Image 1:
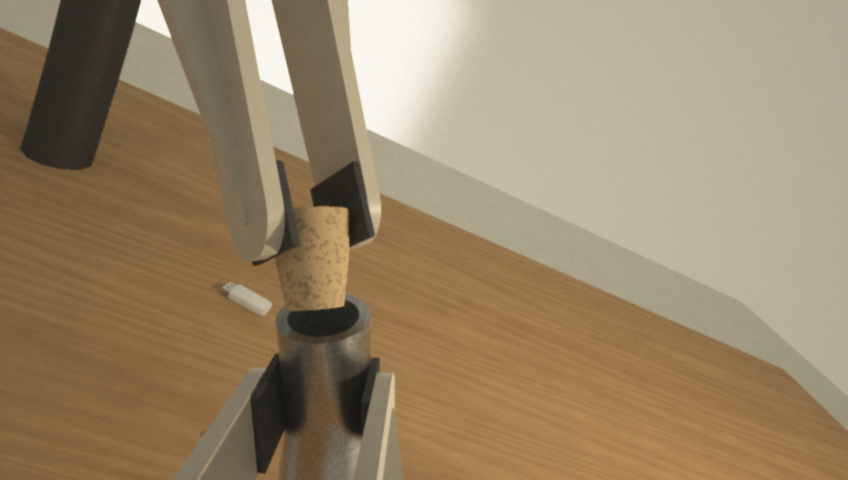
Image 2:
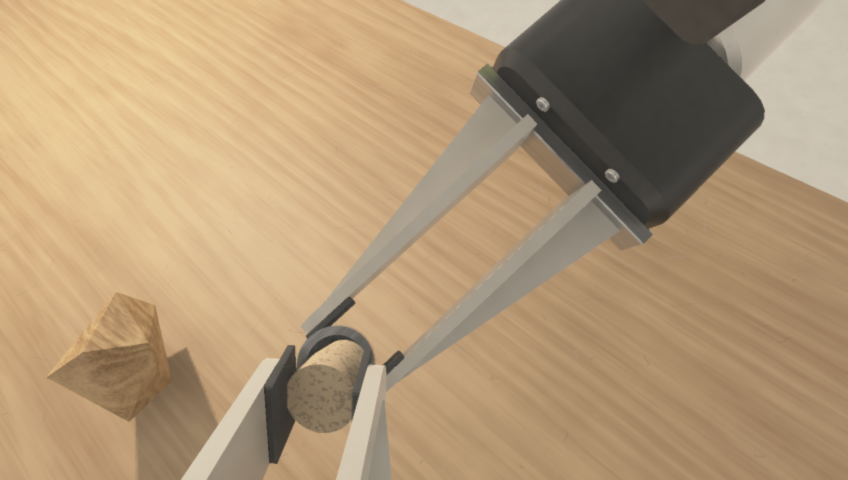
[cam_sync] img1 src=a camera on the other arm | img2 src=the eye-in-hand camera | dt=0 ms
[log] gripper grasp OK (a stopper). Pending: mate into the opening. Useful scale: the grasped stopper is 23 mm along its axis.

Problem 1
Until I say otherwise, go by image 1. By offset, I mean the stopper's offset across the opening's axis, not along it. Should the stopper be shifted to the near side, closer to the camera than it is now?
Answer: No
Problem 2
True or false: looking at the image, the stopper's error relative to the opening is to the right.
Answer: False
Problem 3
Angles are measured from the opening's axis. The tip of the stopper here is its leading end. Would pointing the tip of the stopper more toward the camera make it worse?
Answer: Yes
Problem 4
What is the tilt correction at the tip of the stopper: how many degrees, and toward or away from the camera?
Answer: 28° away from the camera
